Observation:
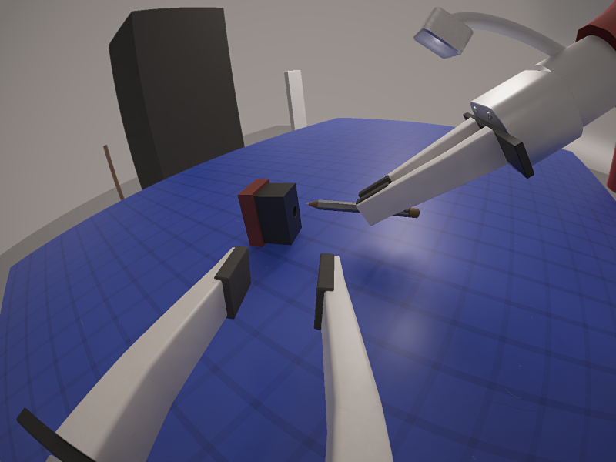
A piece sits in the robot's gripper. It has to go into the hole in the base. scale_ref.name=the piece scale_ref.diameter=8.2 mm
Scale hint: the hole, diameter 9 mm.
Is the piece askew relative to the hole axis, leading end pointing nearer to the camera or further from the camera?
Nearer
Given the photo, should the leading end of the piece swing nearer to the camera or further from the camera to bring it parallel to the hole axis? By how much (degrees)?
9° further
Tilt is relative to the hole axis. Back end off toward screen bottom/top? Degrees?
Toward screen bottom, 2°
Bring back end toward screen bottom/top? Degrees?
Toward screen top, 2°
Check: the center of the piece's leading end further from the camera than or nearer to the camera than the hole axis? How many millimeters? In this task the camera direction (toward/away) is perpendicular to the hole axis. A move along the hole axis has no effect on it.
Unclear from this view: somewhere between 13.0 mm nearer and 2.0 mm nearer. A closer look or another angle would help.
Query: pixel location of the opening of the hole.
(295, 211)
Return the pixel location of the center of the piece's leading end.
(305, 203)
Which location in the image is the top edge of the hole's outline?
(295, 206)
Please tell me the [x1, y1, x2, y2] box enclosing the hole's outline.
[293, 206, 296, 216]
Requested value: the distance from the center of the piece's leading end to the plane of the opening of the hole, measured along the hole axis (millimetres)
11.2
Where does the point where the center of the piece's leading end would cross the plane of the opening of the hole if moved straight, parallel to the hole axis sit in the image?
(293, 203)
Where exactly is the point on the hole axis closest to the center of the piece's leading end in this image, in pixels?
(307, 212)
